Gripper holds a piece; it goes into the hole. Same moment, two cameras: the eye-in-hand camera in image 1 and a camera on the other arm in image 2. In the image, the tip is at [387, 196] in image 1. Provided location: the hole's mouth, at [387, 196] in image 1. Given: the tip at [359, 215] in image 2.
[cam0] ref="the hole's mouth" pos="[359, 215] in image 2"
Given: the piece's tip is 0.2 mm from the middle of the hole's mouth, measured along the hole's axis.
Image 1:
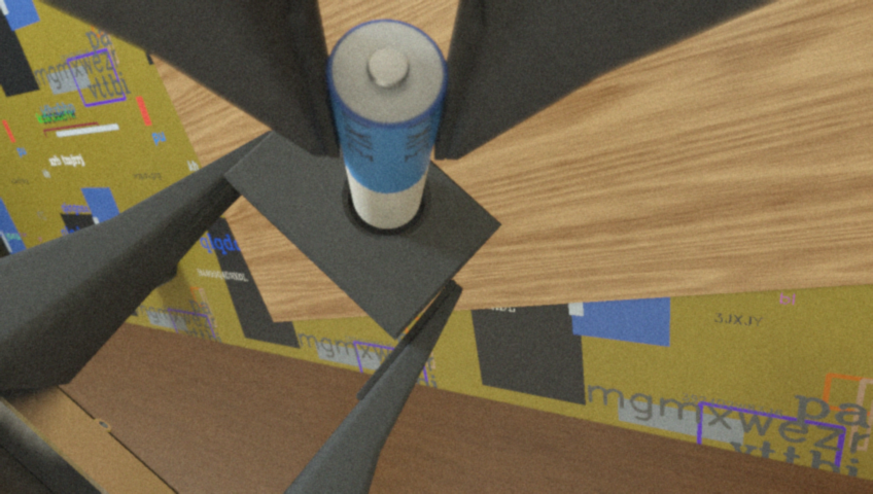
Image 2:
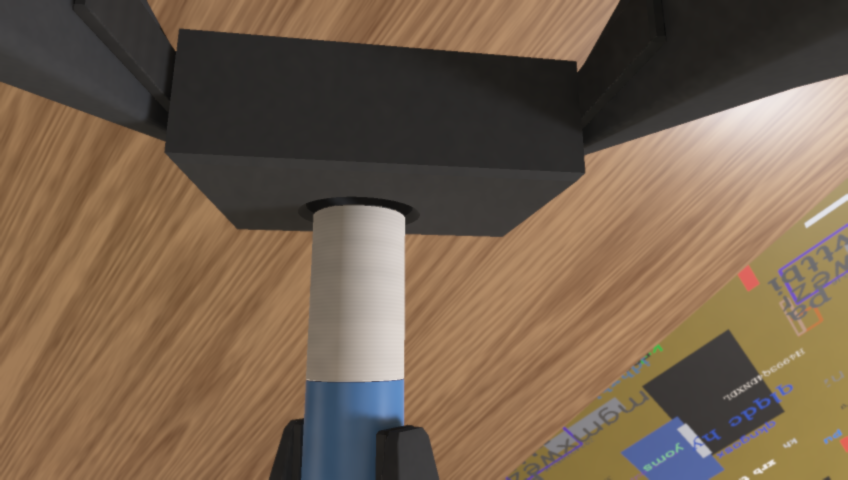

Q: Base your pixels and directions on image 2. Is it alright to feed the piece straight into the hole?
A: Yes. It's lined up and straight, so push it straight in.

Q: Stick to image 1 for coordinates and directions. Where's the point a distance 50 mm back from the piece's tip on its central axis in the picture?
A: [388, 71]

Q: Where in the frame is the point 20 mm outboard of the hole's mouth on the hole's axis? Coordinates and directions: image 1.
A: [387, 163]

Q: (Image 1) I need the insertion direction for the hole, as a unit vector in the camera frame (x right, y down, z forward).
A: [-0.10, 0.20, 0.98]

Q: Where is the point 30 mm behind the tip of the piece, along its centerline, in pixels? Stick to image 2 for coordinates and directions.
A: [354, 415]

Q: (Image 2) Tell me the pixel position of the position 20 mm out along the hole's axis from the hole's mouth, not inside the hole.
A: [356, 344]

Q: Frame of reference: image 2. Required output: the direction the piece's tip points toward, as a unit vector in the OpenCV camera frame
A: [0.00, -0.98, 0.22]

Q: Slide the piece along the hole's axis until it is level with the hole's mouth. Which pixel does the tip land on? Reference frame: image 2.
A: [359, 215]

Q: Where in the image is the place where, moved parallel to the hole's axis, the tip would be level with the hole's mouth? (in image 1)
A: [387, 196]
